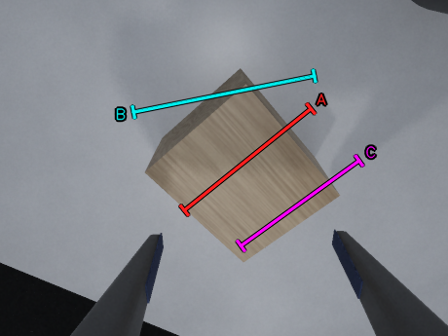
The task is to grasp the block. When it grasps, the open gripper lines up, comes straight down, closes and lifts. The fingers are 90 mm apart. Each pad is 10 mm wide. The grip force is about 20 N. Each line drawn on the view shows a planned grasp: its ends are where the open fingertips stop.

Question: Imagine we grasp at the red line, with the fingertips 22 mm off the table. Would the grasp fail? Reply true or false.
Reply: false
